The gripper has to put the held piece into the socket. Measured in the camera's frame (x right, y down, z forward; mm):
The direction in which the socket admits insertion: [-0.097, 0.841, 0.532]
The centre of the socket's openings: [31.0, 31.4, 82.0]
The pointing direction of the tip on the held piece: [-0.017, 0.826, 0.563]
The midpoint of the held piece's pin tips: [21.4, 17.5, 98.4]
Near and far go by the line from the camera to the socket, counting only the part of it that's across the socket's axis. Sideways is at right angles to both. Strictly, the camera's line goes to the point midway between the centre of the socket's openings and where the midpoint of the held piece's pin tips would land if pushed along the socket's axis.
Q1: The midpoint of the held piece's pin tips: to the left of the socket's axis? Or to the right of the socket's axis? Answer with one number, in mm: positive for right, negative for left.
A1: -18.6
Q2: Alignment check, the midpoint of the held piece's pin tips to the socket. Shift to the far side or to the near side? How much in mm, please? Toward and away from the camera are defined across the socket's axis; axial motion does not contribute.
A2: Near side, 14.4 mm
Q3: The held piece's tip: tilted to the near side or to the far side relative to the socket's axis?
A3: Far side
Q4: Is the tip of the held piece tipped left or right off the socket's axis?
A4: Right
